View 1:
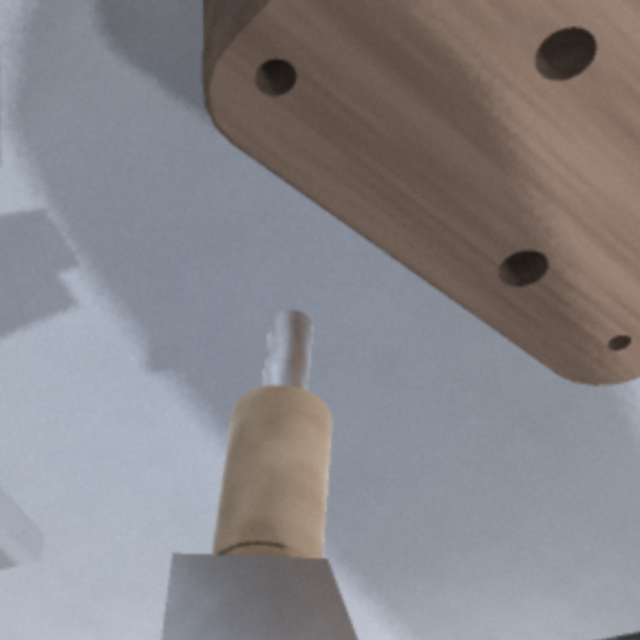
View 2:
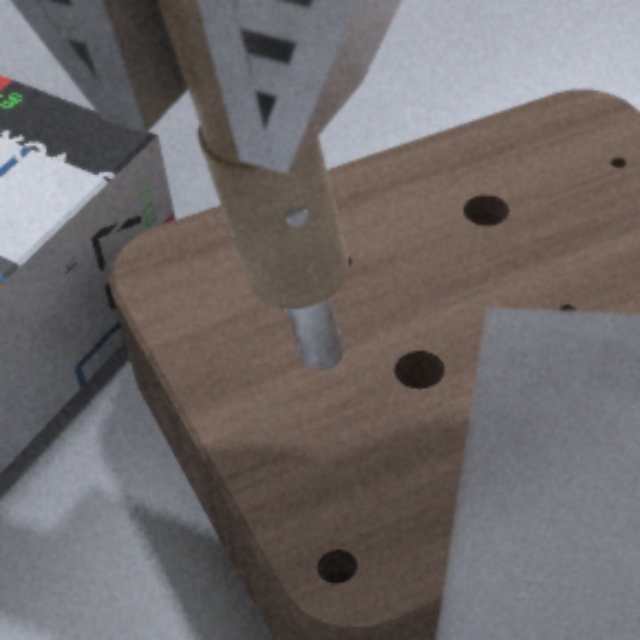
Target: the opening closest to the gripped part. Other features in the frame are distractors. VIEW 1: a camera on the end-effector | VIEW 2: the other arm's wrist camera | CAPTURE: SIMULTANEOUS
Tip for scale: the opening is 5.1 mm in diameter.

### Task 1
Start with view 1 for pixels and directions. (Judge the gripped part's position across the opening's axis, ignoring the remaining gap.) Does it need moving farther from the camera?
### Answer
No.
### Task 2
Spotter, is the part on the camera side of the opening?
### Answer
No
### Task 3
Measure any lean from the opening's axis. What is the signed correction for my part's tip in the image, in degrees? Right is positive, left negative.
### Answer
-6.4°
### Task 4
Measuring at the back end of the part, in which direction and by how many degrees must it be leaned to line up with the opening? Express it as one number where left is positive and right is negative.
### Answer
-6.4°
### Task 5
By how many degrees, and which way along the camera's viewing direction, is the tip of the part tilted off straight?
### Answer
4.2° away from the camera
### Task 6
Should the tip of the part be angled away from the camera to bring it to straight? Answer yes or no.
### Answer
no
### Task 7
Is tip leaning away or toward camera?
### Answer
away
